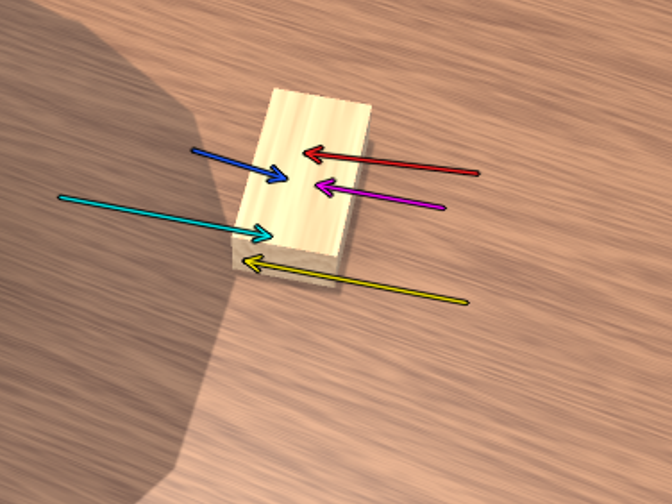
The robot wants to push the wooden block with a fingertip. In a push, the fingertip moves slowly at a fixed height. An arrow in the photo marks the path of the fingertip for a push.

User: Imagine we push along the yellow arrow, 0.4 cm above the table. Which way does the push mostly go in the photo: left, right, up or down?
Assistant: left

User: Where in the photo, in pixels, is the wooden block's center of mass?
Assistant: (303, 185)

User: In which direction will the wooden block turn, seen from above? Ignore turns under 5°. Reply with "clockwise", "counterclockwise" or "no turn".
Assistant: clockwise
